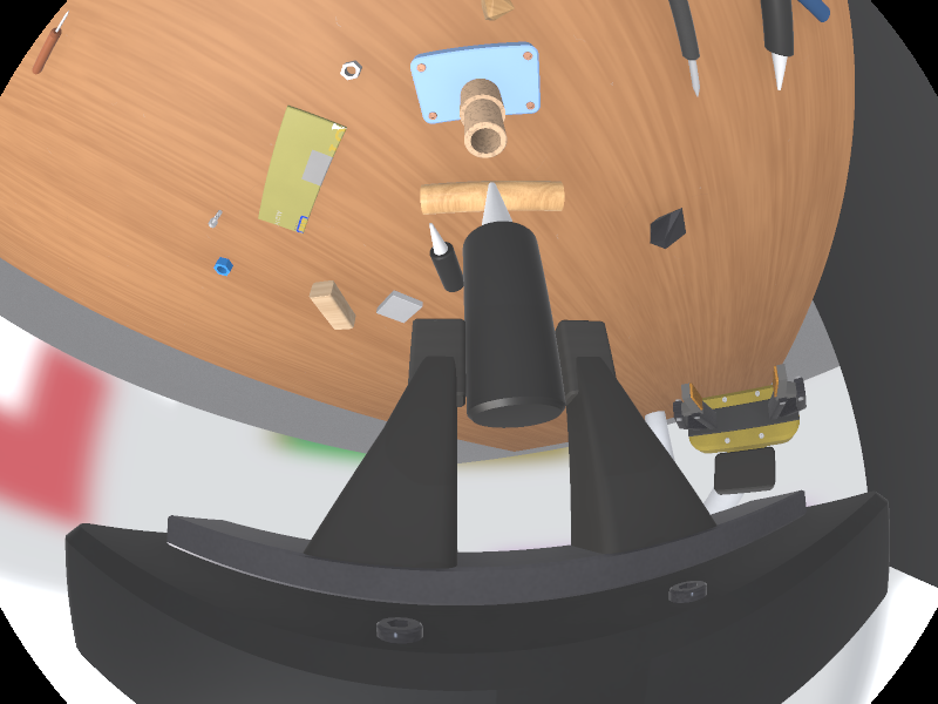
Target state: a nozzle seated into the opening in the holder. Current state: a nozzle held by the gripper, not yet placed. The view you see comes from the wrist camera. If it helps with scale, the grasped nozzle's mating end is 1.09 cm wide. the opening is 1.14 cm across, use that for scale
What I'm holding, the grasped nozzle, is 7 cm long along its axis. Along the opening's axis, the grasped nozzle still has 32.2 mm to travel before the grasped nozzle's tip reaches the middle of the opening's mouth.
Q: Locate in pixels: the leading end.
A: (492, 185)
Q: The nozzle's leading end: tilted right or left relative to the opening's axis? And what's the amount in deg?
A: left, 1 deg
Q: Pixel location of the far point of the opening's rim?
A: (487, 153)
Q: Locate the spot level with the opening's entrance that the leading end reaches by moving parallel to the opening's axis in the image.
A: (486, 139)
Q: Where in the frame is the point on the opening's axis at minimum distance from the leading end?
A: (490, 187)
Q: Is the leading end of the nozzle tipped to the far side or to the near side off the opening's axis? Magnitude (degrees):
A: near side, 1 deg
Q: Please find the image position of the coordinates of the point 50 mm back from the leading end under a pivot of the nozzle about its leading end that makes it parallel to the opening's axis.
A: (504, 323)
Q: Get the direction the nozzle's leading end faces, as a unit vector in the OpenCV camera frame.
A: [-0.03, -0.90, 0.44]
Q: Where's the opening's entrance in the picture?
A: (485, 141)
